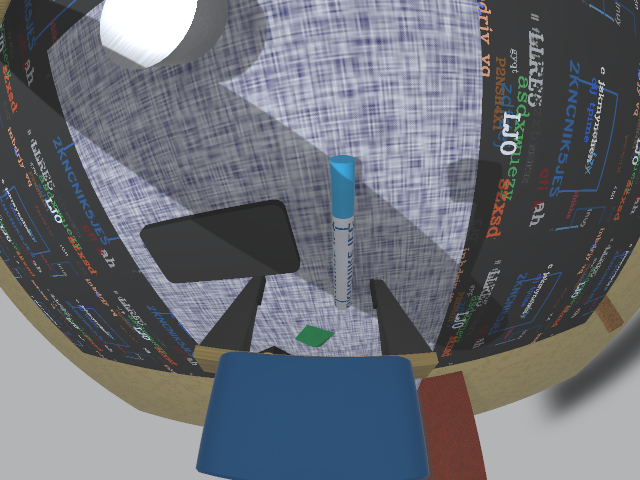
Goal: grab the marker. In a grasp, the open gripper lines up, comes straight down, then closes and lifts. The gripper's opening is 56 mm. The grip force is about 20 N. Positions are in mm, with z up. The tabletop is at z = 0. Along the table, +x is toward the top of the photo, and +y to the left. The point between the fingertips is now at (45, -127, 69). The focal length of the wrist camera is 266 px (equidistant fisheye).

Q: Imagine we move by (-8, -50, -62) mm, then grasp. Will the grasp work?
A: No.
